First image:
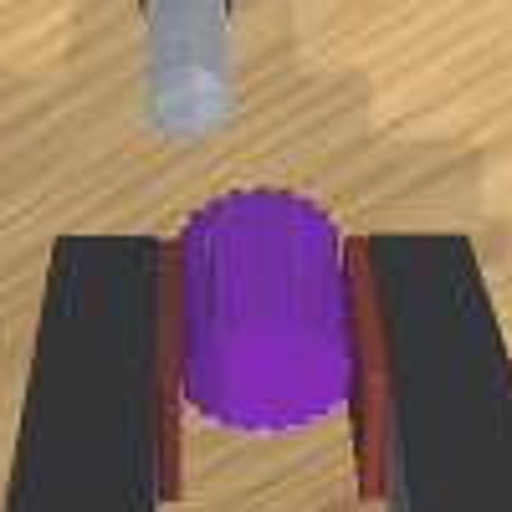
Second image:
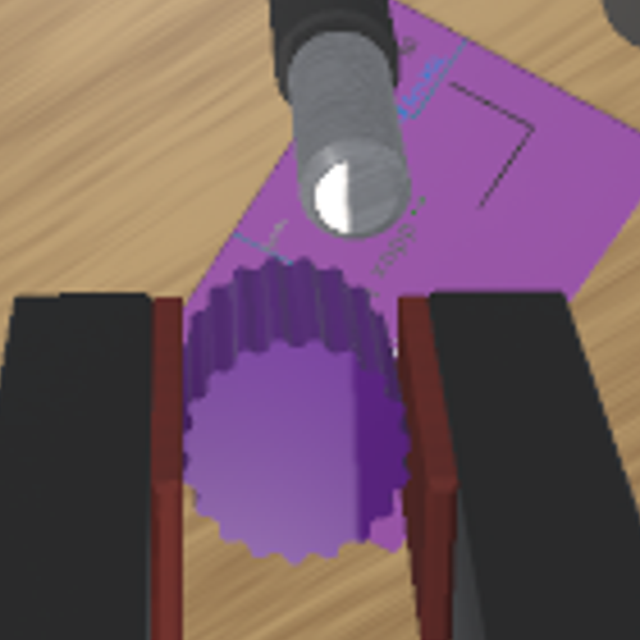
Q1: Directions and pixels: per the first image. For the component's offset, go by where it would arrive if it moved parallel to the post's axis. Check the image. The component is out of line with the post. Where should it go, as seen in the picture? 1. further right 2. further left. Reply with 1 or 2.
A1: 2
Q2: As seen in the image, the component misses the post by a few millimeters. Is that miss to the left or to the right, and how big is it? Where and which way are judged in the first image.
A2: To the right, 6.4 mm
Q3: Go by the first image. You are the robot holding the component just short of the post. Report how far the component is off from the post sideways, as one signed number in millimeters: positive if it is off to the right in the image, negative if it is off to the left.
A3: +6.4 mm
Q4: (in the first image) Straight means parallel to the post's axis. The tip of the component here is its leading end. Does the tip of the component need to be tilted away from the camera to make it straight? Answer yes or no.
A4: yes
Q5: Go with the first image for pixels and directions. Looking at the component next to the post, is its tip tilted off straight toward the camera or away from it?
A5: Its tip is tilted off toward the camera.
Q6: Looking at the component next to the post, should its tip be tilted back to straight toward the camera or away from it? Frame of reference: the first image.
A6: Its tip should be tilted back away from the camera.
